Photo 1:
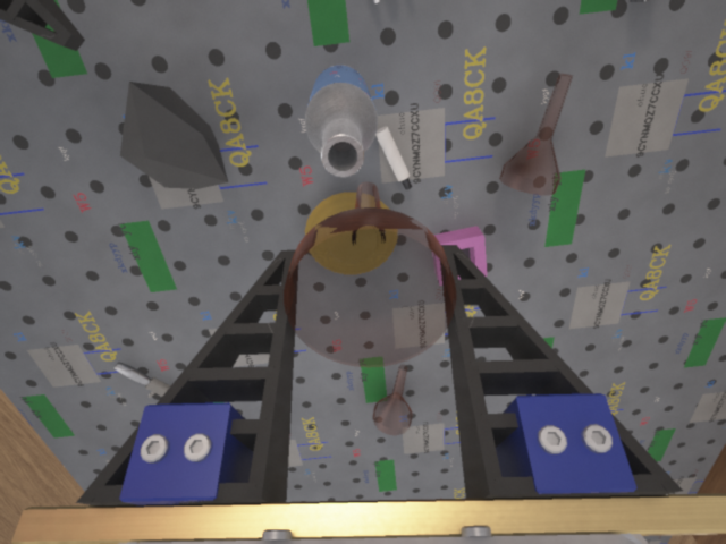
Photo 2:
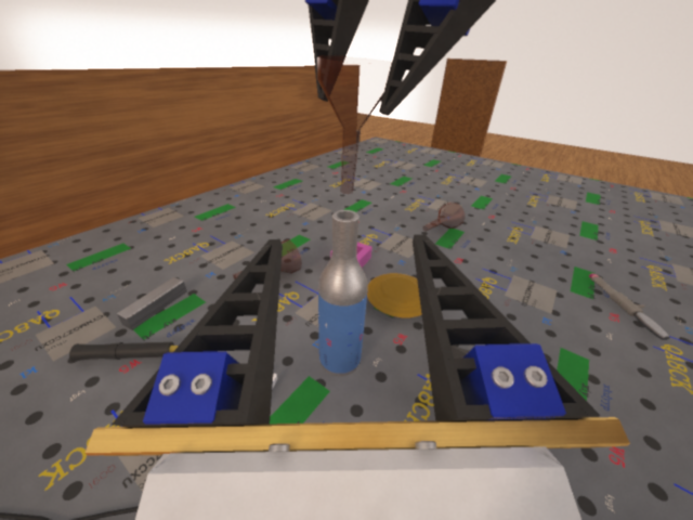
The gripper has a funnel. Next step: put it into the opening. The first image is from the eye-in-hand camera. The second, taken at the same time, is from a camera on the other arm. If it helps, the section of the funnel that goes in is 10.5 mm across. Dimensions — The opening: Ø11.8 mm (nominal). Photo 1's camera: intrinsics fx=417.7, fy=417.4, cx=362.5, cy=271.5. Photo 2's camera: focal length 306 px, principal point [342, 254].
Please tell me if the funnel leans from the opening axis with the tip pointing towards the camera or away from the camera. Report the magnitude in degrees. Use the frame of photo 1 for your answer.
Away, 1 degree
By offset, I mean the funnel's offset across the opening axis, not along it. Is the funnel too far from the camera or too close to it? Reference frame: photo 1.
Too far from the camera, by 12 mm.
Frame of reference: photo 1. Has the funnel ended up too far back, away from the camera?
Yes
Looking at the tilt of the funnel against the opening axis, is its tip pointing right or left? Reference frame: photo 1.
Right
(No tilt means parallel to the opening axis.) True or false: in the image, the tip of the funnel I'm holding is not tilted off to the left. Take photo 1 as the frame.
True
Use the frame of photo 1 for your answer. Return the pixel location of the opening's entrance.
[342, 156]
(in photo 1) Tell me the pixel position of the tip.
[367, 192]
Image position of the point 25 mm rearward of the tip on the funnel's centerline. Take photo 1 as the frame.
[368, 218]
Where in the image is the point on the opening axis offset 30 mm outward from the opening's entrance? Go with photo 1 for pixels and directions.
[343, 183]
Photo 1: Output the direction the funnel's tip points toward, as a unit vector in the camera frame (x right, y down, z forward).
[0.00, -0.52, 0.86]
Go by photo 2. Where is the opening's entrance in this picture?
[345, 215]
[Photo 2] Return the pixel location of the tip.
[346, 191]
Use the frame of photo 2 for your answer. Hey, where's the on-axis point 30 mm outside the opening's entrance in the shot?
[347, 169]
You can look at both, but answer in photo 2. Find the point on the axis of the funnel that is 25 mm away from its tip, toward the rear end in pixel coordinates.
[349, 153]
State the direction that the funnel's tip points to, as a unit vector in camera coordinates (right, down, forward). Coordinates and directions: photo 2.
[-0.06, 0.80, 0.59]
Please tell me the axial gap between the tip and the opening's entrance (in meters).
0.011 m
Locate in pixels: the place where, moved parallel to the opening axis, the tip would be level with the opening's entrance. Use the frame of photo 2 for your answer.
[346, 206]
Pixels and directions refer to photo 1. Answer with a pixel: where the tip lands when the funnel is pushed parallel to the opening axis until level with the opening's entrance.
[365, 182]
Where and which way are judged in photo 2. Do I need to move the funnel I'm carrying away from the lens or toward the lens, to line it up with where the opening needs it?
I need to move it toward the lens.
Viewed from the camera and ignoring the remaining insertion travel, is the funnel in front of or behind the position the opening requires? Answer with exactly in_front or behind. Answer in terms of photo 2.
behind
